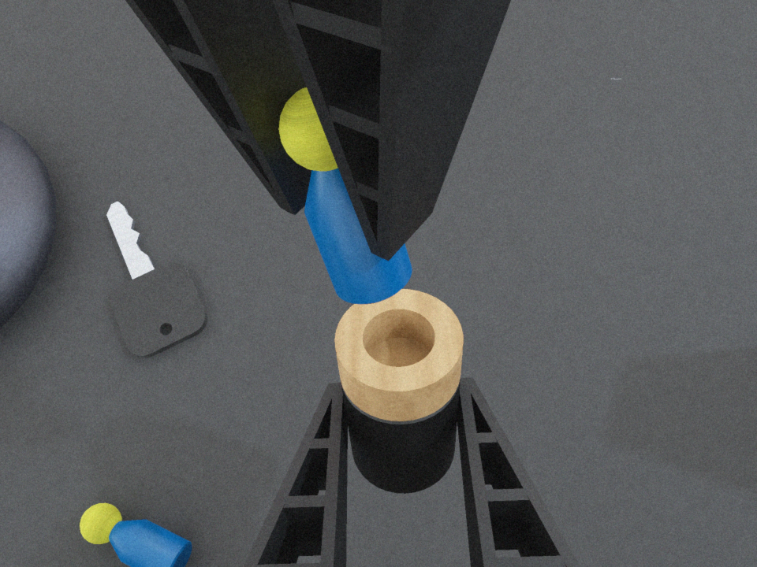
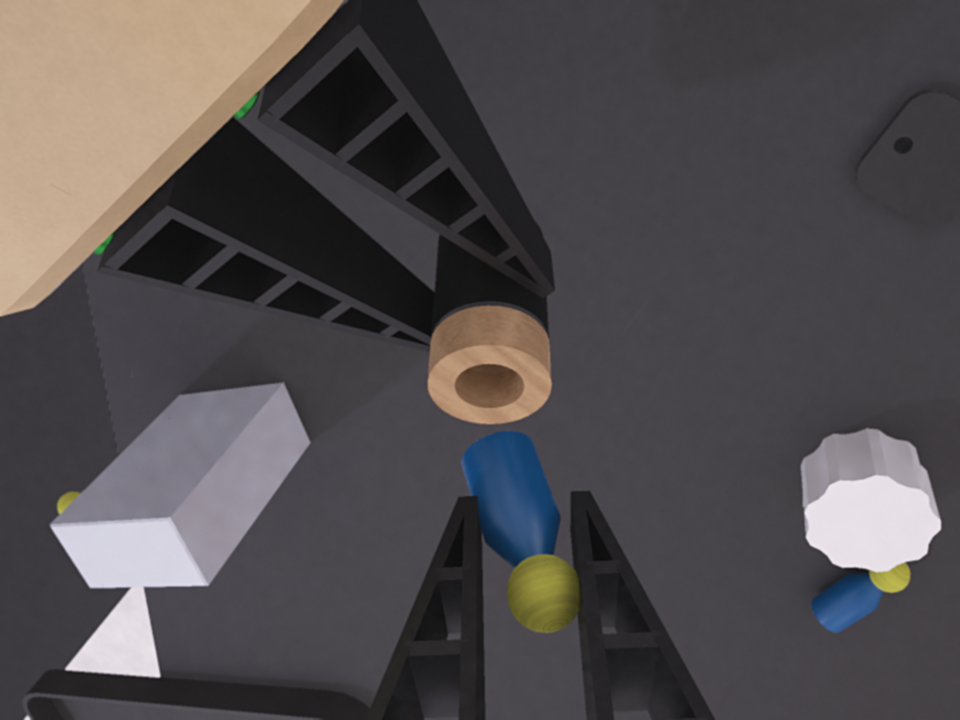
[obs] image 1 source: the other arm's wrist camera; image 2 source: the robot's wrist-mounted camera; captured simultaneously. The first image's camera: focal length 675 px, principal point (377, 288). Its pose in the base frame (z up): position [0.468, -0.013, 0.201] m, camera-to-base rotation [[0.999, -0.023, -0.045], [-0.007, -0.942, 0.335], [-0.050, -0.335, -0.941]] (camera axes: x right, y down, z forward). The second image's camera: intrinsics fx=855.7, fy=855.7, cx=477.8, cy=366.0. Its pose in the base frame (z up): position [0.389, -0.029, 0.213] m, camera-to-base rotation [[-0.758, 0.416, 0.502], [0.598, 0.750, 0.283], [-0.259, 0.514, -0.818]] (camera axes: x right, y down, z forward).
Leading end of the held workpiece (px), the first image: (373, 279)
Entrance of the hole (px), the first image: (398, 336)
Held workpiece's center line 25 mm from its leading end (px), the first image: (323, 133)
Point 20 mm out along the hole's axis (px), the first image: (395, 256)
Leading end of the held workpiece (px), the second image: (496, 452)
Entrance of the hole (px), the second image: (489, 386)
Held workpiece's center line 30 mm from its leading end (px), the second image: (553, 620)
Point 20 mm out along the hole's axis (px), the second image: (488, 480)
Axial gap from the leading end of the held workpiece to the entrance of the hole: 17 mm
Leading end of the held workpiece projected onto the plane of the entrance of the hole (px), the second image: (497, 373)
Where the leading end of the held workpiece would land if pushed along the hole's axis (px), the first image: (379, 346)

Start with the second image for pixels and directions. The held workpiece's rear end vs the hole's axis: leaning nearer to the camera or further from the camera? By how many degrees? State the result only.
Nearer, 1°

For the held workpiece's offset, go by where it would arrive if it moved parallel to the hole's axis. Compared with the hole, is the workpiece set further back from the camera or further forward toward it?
Further forward

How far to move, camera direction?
4 mm away from the camera.

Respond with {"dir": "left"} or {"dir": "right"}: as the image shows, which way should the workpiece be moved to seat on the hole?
{"dir": "left"}

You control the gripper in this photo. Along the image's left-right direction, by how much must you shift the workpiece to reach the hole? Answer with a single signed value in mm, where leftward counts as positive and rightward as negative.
+1 mm

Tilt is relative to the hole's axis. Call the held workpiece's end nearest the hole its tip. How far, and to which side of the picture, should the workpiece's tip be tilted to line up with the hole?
16° to the right

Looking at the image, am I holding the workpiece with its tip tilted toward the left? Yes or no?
Yes
